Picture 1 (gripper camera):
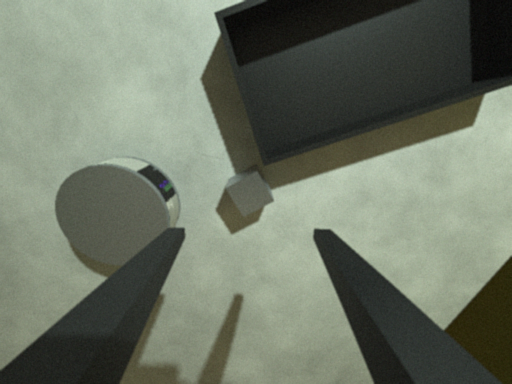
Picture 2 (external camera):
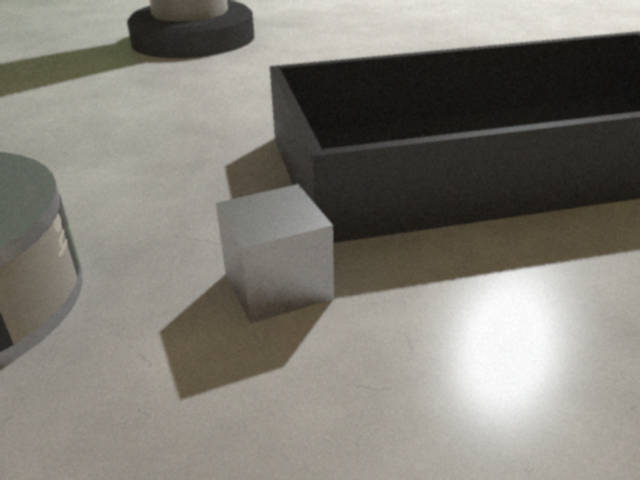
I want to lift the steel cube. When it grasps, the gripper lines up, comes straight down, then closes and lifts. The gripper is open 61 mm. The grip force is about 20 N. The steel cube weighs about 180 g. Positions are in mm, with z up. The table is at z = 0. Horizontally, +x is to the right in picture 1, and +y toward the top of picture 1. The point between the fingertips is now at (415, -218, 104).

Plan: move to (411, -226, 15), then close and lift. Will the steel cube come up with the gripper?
Yes
